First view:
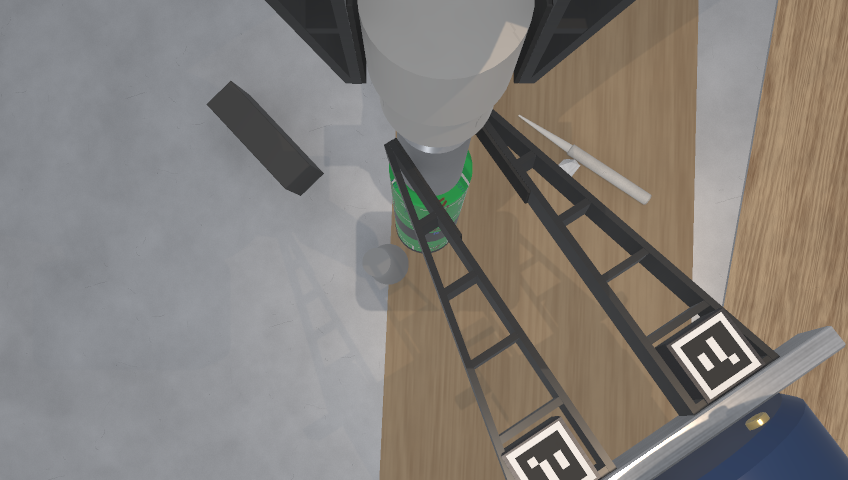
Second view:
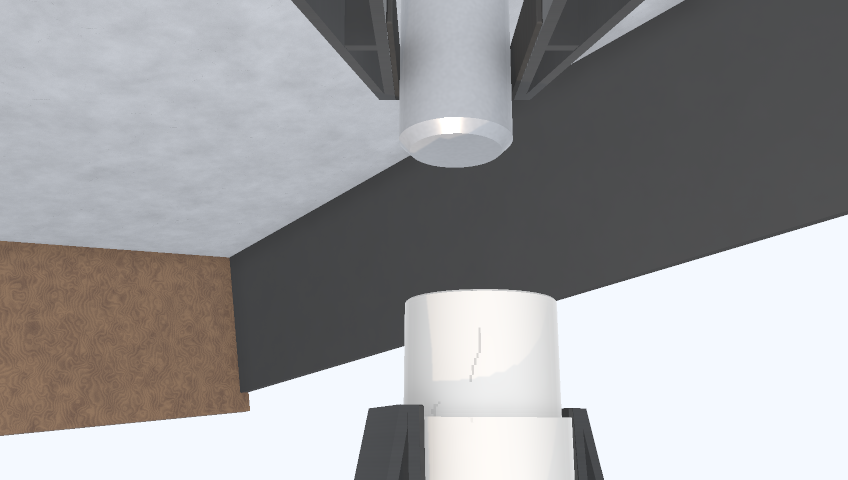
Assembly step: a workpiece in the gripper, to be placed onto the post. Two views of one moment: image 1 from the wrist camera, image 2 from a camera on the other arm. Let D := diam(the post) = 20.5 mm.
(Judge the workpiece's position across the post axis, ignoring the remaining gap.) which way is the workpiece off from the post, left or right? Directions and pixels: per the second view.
right

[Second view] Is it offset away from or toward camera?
Toward

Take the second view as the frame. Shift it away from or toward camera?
Away

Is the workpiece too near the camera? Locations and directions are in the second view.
Yes
